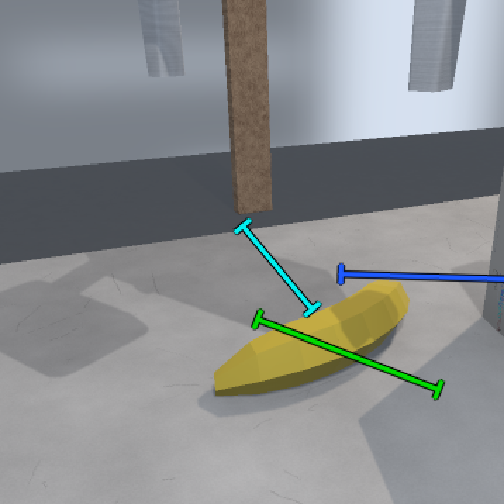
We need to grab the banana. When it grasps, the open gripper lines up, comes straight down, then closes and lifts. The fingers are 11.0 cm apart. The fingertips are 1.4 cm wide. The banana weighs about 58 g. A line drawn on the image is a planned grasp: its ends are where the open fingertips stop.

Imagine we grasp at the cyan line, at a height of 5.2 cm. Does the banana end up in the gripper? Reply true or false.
false
